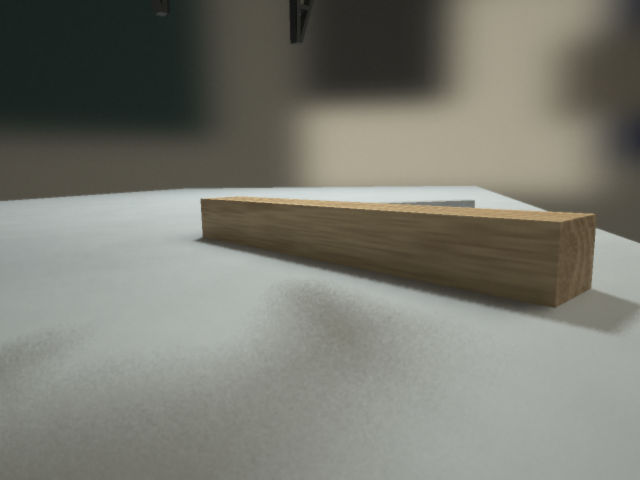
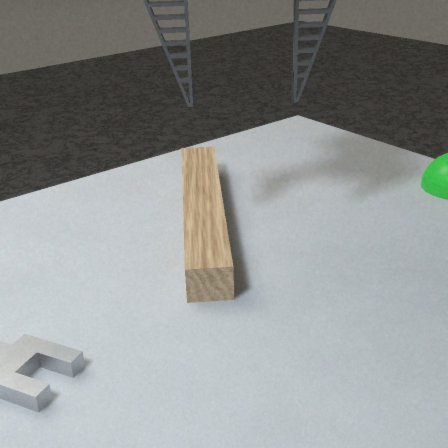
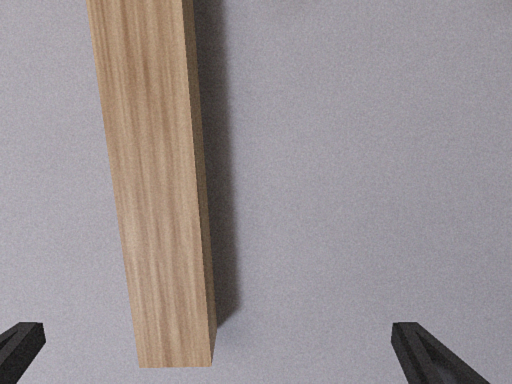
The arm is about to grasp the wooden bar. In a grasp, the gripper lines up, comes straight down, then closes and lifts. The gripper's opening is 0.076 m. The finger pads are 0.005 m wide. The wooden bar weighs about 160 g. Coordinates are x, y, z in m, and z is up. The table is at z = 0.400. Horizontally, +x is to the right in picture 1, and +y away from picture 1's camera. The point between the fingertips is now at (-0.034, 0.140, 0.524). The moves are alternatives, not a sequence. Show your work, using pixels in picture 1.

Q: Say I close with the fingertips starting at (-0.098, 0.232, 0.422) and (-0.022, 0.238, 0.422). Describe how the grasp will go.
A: Open fingertips: (182, 207) and (279, 205)
Their height above the table: 0.022 m
Way in: clear.
The fingers overlap it by 0.007 m from their tips.
They meet a corner or a slope.
That's too steep for friction to hold.
Answer: It slips out as the fingers close.

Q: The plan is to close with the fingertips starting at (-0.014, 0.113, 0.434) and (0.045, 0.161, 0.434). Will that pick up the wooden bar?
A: Open fingertips: (272, 198) and (375, 192)
Their height above the table: 0.034 m
Way in: clear.
Between the pads: nothing. They close 0.005 m short of it.
Answer: No.
